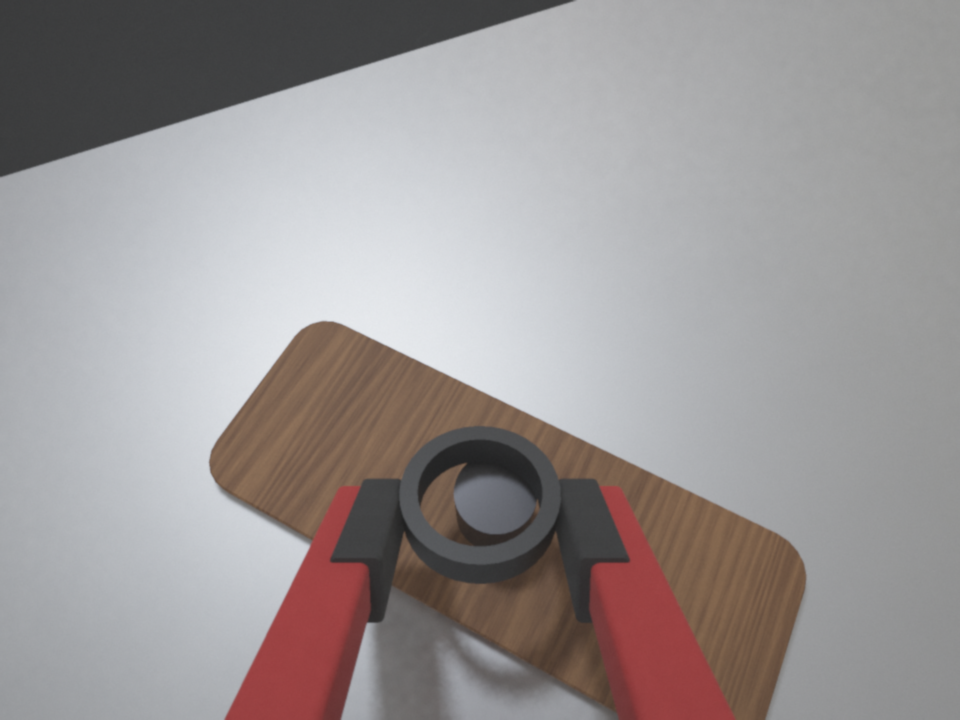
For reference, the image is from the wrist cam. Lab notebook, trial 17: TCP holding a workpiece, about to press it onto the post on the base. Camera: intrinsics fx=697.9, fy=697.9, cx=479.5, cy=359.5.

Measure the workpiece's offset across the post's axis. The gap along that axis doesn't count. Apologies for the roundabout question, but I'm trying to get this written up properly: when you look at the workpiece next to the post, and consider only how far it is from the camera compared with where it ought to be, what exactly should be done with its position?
Move it farther from the camera
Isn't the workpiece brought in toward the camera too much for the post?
Yes
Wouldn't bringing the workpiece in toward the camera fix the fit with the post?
No
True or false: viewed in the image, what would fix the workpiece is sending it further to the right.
True
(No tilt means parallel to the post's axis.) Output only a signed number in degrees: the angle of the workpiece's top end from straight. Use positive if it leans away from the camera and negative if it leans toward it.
16
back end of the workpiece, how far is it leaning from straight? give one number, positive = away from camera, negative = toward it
+16°
